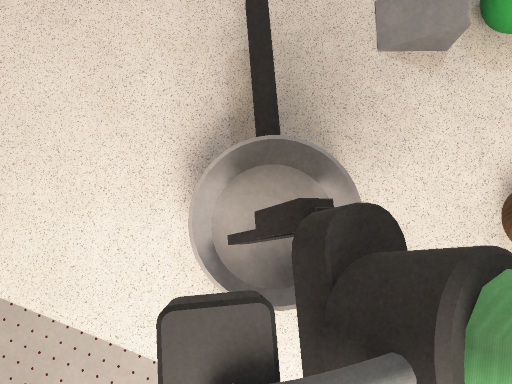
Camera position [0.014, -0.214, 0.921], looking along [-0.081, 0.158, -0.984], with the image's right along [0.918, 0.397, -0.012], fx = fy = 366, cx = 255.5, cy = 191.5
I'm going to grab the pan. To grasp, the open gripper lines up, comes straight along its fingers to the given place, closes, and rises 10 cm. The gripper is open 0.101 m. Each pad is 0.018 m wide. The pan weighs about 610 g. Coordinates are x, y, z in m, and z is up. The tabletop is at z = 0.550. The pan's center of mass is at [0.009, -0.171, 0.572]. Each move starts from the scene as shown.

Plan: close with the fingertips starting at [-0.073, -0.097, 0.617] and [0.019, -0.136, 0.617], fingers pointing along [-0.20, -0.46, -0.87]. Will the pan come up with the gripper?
No.

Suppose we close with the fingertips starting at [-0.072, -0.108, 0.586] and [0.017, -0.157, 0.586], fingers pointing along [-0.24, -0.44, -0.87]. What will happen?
It swings in the fingers, since they grip too far from its center of mass.
